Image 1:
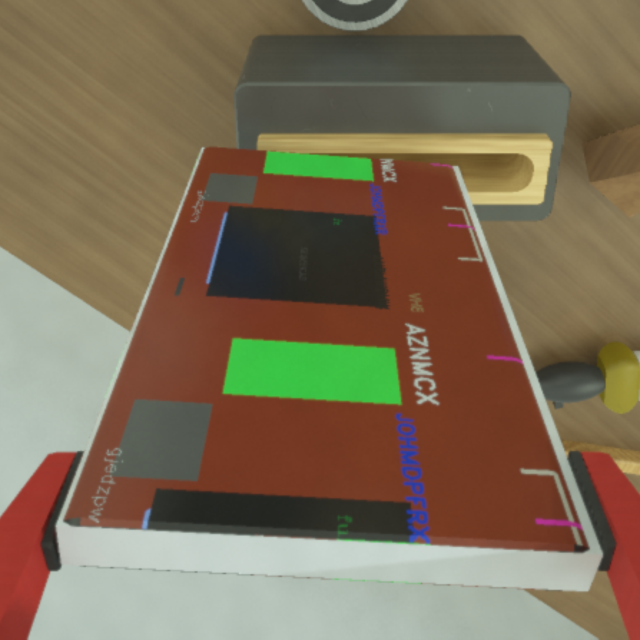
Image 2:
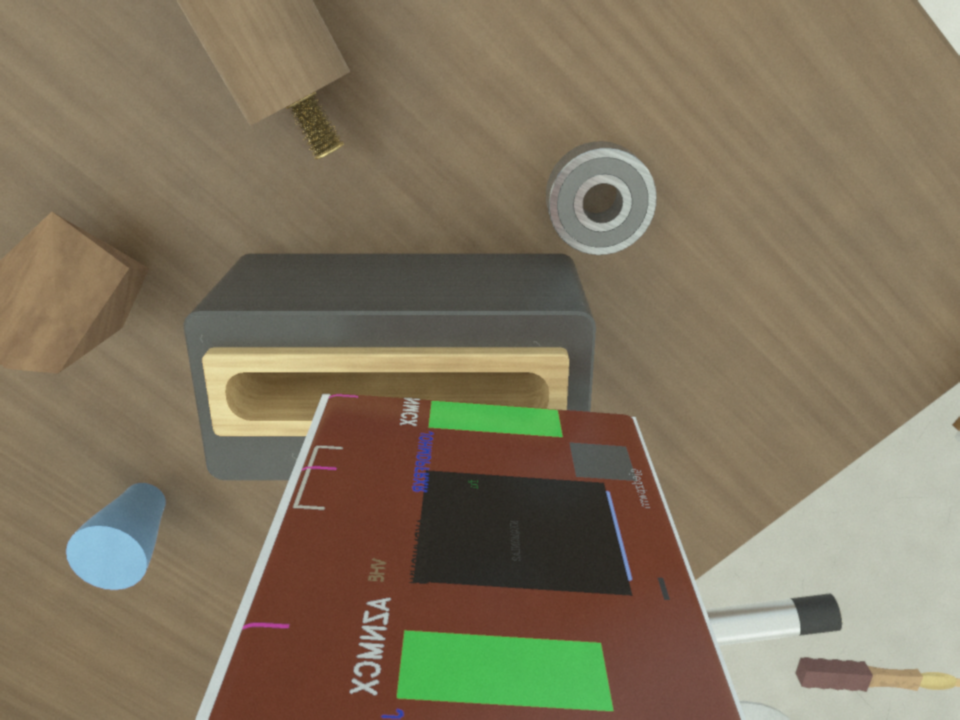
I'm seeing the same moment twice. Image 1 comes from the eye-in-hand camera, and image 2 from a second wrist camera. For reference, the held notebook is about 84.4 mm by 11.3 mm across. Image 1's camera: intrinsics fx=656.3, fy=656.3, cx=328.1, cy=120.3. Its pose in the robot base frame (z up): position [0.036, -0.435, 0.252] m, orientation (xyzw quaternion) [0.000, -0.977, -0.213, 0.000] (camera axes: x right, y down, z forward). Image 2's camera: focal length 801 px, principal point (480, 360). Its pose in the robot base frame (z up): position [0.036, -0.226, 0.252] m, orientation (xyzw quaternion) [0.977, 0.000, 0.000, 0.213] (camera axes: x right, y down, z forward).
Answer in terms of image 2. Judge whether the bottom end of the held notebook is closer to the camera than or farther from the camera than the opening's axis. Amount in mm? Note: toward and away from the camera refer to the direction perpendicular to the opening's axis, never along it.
1.4 mm farther

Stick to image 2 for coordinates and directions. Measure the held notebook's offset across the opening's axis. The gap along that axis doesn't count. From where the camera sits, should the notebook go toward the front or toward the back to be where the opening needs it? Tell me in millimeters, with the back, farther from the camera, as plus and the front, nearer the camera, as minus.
-1.4 mm

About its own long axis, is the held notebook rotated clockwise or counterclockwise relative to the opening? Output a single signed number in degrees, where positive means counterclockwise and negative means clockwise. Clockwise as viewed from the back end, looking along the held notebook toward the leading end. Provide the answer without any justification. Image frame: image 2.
-5

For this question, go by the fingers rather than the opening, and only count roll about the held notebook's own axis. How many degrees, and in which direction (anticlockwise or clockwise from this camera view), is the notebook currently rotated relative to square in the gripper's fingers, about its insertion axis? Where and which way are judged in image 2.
5°, clockwise

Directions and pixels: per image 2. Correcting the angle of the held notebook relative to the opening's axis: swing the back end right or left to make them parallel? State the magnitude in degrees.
0°

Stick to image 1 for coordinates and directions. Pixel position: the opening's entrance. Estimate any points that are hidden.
(403, 173)

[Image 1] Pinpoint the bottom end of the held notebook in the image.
(328, 169)

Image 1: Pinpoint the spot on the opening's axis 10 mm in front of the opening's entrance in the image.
(406, 188)

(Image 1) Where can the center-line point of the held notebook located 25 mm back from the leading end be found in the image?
(328, 210)

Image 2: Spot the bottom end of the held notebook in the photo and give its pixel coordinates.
(480, 421)

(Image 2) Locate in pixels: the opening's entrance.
(387, 396)

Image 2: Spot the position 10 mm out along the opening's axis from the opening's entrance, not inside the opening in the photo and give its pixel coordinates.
(383, 414)

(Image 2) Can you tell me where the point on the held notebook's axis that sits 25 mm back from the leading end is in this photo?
(480, 471)

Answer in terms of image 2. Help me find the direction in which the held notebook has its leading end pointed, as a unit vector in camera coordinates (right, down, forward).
[0.00, -0.42, 0.91]

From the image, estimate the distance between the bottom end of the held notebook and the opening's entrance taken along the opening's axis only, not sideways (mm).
5.6

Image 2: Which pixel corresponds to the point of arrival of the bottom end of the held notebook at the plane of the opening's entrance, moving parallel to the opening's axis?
(480, 411)

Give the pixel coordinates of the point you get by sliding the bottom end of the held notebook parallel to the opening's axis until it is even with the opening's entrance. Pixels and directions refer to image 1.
(328, 161)
